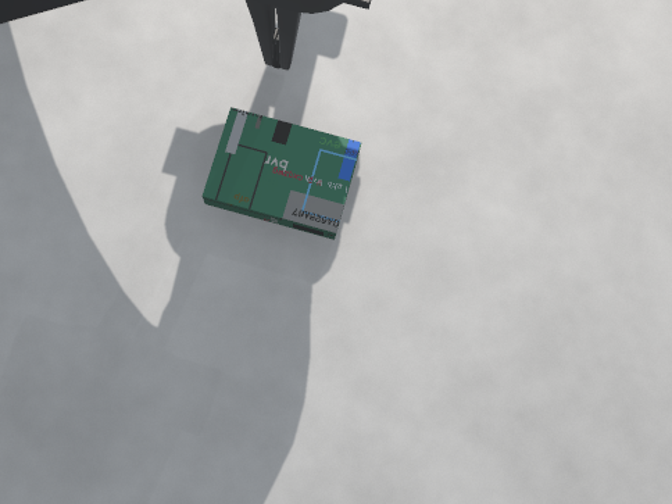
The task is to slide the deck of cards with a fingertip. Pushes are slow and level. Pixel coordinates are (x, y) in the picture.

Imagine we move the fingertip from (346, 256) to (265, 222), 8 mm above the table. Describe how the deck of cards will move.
It slides along with almost no turn.
